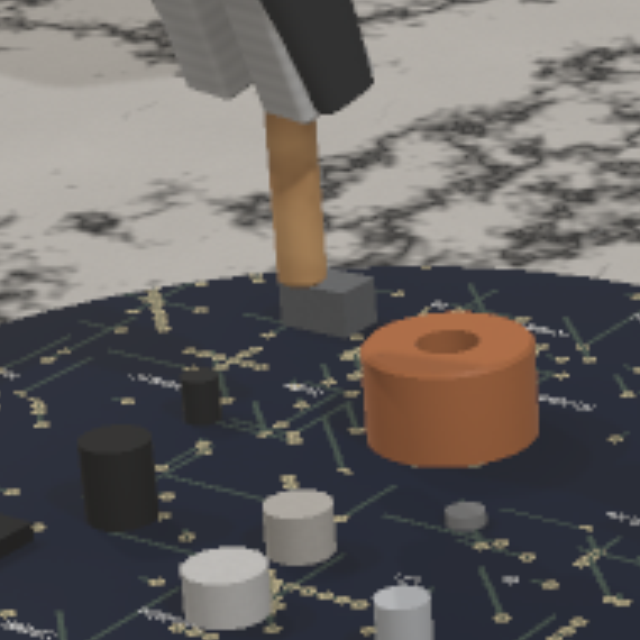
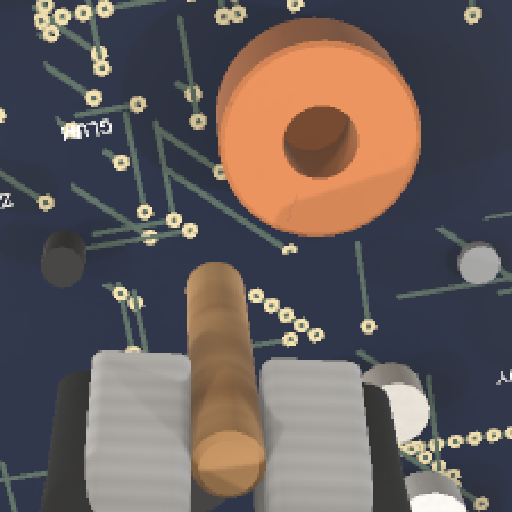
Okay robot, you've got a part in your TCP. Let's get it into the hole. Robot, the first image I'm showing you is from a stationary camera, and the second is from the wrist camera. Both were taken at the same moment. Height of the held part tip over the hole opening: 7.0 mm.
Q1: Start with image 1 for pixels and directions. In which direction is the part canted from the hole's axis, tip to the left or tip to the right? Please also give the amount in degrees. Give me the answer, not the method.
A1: 0 deg
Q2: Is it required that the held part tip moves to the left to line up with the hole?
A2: no
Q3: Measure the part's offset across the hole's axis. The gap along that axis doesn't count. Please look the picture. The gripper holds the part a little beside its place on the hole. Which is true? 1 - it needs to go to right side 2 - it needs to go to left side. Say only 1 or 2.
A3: 1
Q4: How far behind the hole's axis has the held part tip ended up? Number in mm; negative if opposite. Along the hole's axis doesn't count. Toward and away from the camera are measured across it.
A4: 0.0
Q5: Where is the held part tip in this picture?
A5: x=302, y=281
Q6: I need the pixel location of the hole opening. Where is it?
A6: x=447, y=341
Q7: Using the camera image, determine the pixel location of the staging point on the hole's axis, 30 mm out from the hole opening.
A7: x=428, y=30
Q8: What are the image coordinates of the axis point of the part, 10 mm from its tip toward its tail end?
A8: x=294, y=178
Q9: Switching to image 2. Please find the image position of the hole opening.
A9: x=320, y=142
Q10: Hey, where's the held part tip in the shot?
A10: x=214, y=286
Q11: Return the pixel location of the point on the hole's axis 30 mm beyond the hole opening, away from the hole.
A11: x=366, y=278
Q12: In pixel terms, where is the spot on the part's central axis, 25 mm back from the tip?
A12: x=226, y=432
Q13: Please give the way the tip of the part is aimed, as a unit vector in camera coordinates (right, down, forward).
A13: [0.00, -0.41, 0.91]
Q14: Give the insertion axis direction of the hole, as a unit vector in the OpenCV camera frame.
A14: [0.00, -0.41, 0.91]
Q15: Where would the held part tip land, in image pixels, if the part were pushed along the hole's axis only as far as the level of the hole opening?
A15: x=212, y=255
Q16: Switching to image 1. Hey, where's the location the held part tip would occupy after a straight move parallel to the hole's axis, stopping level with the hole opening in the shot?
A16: x=308, y=351
